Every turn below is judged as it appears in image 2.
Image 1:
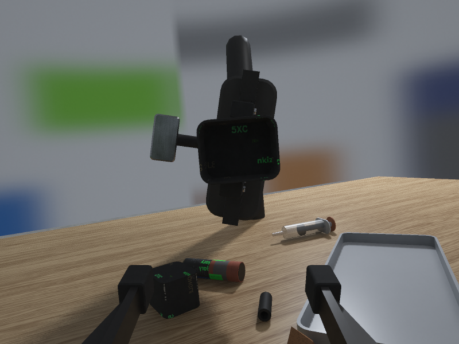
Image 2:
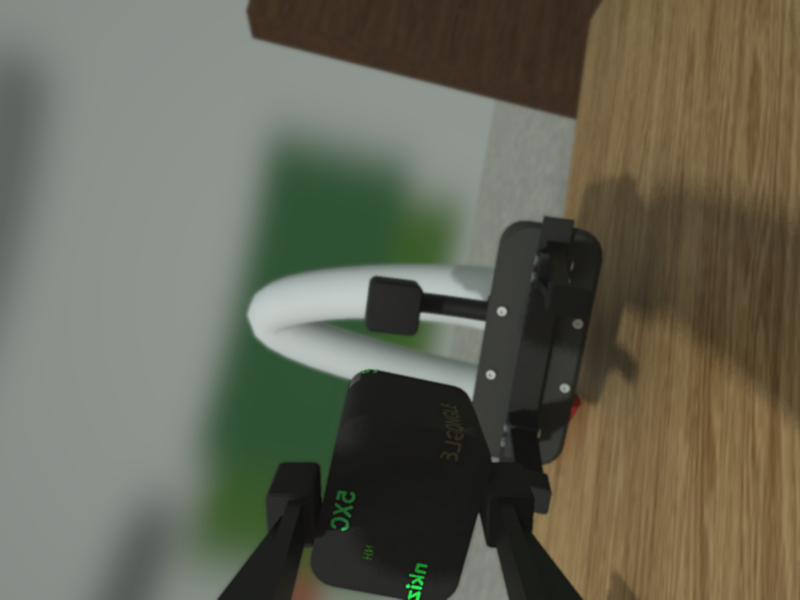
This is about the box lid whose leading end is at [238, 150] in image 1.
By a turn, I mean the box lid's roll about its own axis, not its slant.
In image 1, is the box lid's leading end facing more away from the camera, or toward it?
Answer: Toward
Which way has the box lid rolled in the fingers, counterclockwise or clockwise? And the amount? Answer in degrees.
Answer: Clockwise, 13 degrees
